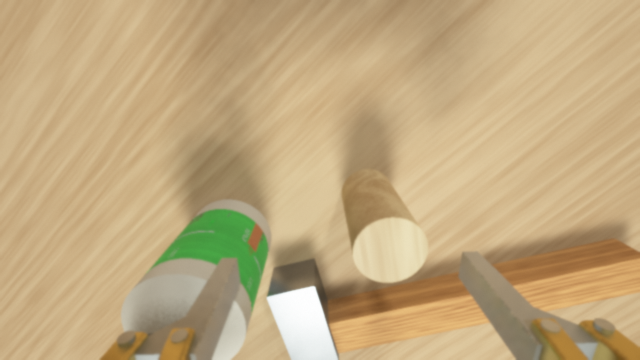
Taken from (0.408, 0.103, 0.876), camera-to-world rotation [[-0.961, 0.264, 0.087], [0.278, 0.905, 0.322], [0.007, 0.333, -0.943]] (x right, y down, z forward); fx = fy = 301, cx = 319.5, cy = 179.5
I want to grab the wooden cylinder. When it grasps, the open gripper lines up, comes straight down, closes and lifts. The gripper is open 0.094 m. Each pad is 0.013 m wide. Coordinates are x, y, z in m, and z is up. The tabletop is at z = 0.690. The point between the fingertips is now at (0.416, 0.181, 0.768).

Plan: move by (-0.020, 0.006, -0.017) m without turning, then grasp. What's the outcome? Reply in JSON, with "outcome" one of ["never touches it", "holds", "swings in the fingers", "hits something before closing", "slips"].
{"outcome": "holds"}

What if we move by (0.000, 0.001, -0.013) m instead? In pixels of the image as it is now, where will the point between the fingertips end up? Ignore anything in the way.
(347, 252)

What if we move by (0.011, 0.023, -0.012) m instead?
(336, 296)

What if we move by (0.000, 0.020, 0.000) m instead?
(360, 303)

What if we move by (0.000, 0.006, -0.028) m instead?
(347, 244)
